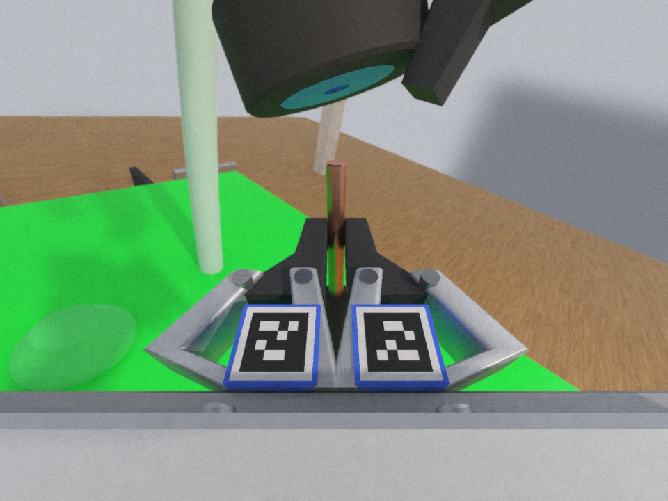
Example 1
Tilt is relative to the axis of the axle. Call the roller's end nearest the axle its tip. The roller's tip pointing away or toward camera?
toward

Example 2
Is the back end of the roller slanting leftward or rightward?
It slants leftward.

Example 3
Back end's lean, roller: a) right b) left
b

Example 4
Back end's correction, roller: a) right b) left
a
